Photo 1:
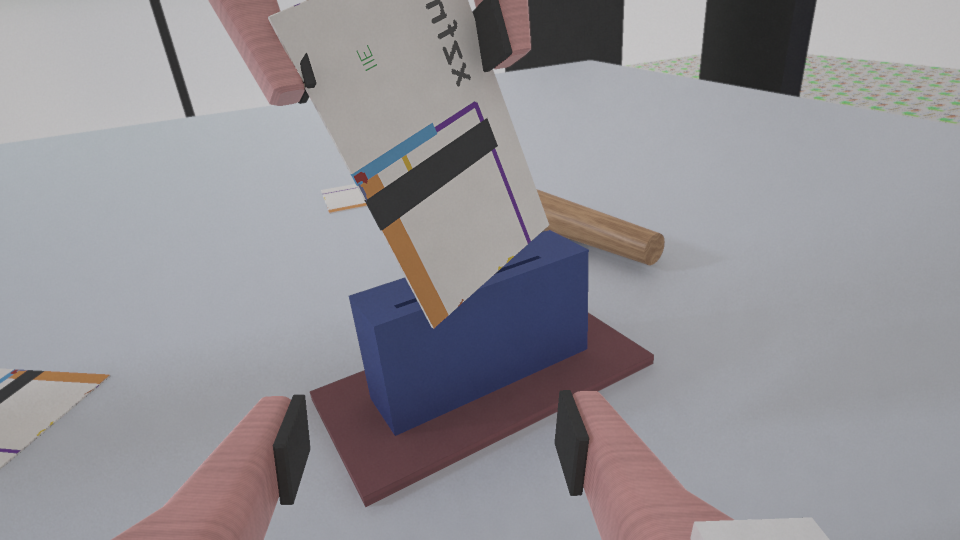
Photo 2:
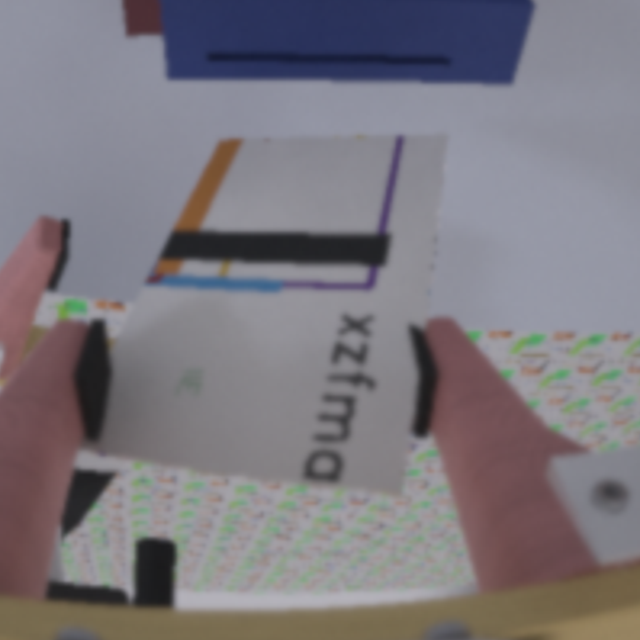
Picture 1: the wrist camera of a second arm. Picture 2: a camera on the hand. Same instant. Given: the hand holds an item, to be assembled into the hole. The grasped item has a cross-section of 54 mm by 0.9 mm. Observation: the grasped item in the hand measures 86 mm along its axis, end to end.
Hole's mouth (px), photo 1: (471,280)
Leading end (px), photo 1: (495,272)
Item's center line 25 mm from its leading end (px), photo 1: (464,201)
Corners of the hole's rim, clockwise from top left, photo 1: (394,305), (537,255), (541,257), (397,308)
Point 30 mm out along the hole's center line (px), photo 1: (463,195)
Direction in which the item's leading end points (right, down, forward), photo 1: [0.36, 0.81, 0.47]
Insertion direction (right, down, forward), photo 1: [0.08, 0.88, 0.46]
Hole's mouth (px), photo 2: (331,58)
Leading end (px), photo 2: (329,137)
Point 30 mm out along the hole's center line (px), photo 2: (343,151)
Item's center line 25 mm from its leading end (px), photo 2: (306,208)
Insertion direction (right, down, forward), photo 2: [-0.06, -0.71, 0.70]
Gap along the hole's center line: 9.3 mm
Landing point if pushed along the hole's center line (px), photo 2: (327,111)
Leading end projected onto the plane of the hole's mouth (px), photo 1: (497,299)
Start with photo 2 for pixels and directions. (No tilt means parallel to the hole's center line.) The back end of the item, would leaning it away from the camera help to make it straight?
Yes
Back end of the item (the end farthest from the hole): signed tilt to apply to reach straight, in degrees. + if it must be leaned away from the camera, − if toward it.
9°
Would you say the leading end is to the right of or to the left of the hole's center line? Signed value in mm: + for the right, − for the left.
-2.5
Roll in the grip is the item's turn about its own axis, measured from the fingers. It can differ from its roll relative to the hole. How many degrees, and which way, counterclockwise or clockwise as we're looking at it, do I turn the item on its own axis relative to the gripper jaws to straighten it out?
13 degrees clockwise
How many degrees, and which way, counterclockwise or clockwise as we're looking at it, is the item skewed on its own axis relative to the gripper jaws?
13 degrees counterclockwise
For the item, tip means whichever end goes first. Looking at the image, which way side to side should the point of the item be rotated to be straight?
Left
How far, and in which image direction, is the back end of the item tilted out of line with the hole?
14° to the left
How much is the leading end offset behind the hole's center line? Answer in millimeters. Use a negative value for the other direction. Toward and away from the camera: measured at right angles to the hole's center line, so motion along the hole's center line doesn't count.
15.5
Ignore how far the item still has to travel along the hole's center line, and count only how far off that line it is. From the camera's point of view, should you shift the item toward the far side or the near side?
The near side
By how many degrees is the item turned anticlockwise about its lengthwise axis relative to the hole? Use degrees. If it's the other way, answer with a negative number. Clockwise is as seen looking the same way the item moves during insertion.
14
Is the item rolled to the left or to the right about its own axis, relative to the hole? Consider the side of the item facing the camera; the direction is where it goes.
Left
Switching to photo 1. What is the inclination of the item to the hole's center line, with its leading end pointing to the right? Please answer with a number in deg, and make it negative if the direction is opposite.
17
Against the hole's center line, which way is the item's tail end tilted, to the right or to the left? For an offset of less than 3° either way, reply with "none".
Left
